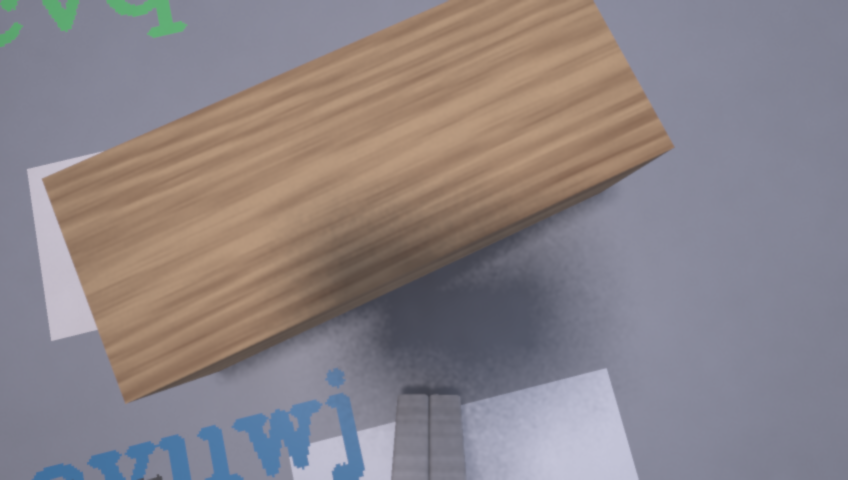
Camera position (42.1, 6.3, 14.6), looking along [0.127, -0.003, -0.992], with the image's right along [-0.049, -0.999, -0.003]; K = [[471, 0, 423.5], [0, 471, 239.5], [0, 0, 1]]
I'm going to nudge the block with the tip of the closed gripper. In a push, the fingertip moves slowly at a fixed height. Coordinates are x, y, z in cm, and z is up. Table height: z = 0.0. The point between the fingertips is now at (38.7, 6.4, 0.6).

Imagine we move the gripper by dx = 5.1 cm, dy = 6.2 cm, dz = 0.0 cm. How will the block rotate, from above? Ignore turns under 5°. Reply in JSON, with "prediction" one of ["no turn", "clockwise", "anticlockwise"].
{"prediction": "clockwise"}

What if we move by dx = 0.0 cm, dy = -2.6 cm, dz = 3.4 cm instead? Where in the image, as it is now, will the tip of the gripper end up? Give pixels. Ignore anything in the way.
(551, 451)

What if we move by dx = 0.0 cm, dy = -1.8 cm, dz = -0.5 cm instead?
(488, 411)

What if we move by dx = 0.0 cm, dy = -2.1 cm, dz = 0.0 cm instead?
(501, 414)
